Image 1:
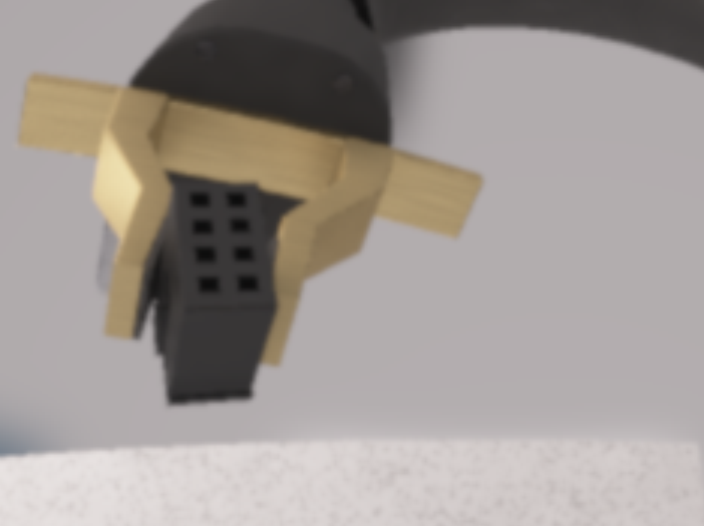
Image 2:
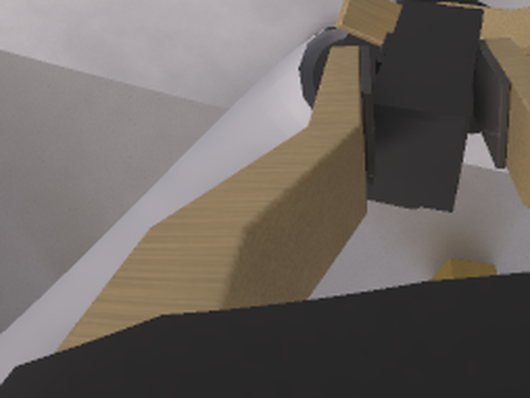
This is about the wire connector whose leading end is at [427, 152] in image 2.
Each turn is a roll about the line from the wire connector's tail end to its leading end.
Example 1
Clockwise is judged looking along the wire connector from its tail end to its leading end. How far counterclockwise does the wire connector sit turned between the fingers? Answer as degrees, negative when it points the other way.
-16.6
